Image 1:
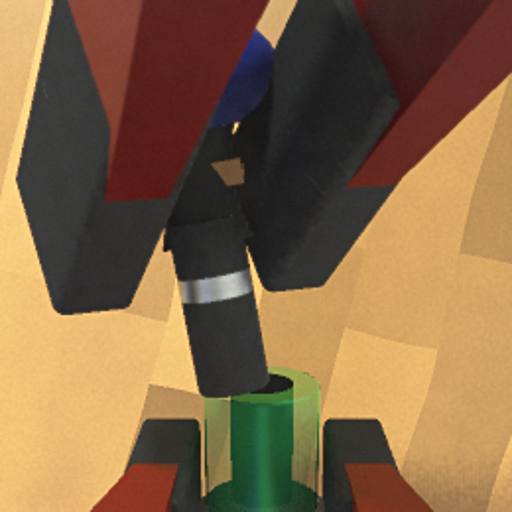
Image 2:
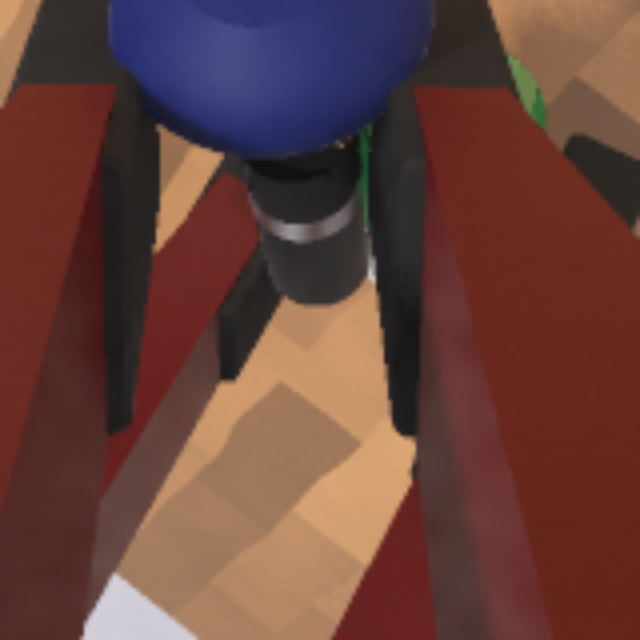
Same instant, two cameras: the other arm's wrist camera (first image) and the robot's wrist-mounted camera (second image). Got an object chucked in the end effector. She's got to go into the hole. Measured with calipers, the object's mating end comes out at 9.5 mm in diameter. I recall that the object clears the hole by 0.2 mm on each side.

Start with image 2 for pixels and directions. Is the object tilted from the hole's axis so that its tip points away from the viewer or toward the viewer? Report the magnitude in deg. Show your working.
Tip at (319, 262)
30 mm back along its center line: (283, 80)
If it were straight, that would be at (323, 134)
The difference has a component of 51.1 px away from the viewer
At about 11.68 px/mm, that's 51.1 / 11.68 = 4.4 mm
Its back end leans asin(4.4 / 30) = 8° that way, so its tip points toward the viewer
Answer: Toward, 8°

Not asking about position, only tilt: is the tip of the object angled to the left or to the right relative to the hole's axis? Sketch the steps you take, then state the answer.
Tip at (319, 262)
30 mm back along its center line: (283, 80)
If it were straight, that would be at (323, 134)
The difference has a component of 47.9 px to the left
At about 12.7 px/mm, that's 47.9 / 12.7 = 3.8 mm
Its back end leans asin(3.8 / 30) = 7° that way, so its tip points to the right
Answer: Right

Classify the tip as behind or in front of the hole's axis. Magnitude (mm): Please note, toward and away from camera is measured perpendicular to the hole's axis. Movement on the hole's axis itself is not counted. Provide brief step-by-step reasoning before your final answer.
Image 2: tip at (319, 262), hole at (454, 115)
Image 1: tip at (234, 387), hole at (261, 383)
Let g be the gap along the axis, d the offset away from image 2's camera, and s the offset to the right in image 2
s ≈ -11.1 mm
In image 2 it looks -15.6 mm out along the axis: 0.41 g + 0.91 d + 0.06 s = -15.6
In image 1 it looks -0.6 mm out along the axis: 0.94 g + 0.31 d + 0.11 s = -0.6
Solving: g = 7.1 mm, d = -19.6 mm
Answer: In front, 19.6 mm

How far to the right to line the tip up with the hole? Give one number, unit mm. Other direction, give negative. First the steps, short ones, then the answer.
Tip at (319, 262), hole at (454, 115)
Gap along the axis ≈ 7.1 mm
Pushed straight in, it lands at (318, 287)
Its miss has a component of 114.6 px to the left
Scale that way ≈ 10.36 px/mm
Offset = 114.6 / 10.36 = 11.1 mm
Answer: 11.1
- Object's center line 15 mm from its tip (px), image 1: (214, 276)
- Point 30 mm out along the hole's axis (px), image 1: (261, 188)
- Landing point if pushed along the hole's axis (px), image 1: (235, 437)
